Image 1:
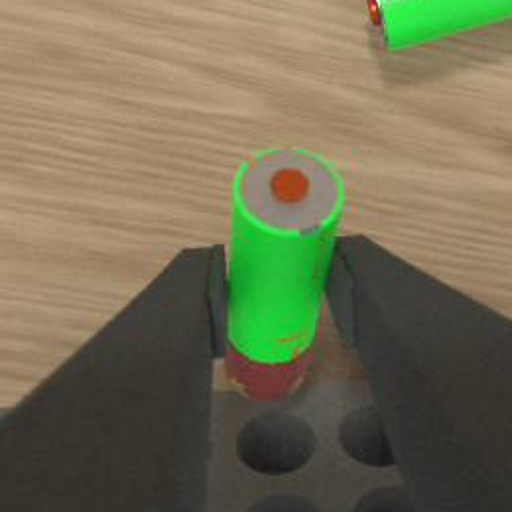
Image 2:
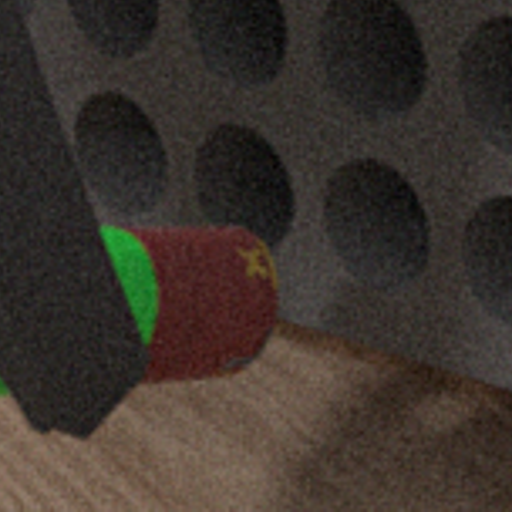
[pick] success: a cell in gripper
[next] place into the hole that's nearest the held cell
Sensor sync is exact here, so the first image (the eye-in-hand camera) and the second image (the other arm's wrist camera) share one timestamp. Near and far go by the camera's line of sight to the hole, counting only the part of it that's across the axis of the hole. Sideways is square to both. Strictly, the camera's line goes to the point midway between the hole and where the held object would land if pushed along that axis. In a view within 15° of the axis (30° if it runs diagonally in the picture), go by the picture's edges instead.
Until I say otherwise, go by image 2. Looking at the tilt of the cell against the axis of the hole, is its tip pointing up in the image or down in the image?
down
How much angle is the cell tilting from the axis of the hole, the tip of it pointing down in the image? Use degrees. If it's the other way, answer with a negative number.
+19
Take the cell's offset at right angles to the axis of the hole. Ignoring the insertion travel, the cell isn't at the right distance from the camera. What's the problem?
It's too close to the camera.
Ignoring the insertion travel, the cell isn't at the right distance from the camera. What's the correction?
Move it farther from the camera.
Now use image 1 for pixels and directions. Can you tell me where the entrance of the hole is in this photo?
x=275, y=442
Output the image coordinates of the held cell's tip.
x=264, y=363
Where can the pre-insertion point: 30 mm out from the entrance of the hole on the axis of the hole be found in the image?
x=266, y=322
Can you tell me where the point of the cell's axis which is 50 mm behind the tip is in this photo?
x=288, y=188
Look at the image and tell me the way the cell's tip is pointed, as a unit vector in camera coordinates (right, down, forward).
[-0.04, 0.56, 0.83]
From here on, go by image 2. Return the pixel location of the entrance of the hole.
x=376, y=225
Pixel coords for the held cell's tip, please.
x=229, y=301
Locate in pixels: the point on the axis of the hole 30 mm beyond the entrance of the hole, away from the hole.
x=150, y=340
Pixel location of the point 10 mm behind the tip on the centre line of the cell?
x=144, y=305
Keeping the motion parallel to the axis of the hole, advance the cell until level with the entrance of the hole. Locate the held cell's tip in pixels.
x=382, y=223
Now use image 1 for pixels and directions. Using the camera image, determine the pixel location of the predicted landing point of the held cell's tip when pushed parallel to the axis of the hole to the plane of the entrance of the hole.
x=270, y=444
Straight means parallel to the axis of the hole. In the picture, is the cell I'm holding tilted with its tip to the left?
Yes
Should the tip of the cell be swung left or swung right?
It should be swung right.
